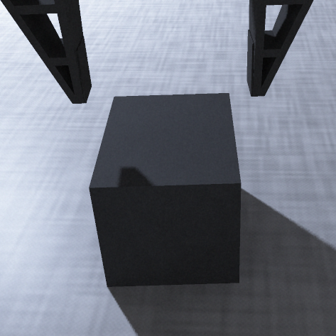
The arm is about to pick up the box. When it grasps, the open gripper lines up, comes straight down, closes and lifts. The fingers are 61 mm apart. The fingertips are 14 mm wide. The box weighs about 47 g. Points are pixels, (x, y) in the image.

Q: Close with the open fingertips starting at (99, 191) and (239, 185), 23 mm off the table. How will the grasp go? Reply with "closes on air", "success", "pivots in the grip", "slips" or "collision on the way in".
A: success
